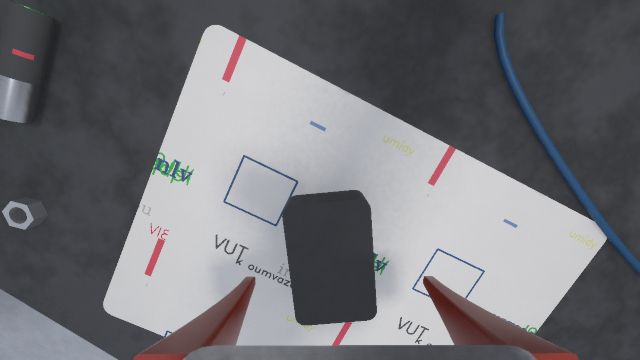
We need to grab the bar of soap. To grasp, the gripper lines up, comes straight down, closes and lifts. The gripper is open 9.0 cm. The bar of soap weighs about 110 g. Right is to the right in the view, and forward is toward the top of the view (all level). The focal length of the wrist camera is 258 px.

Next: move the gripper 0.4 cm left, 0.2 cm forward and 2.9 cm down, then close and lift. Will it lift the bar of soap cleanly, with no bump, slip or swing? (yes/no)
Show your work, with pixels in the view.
Open fingertips: (259, 251) and (399, 251)
Their height above the table: 3.2 cm
Way in: clear.
Between the pads: nothing. They close 0.5 cm short of it.
Answer: no

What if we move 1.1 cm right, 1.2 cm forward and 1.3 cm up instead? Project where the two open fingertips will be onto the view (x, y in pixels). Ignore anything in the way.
(271, 274) and (459, 273)

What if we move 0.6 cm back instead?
(255, 290) and (422, 290)
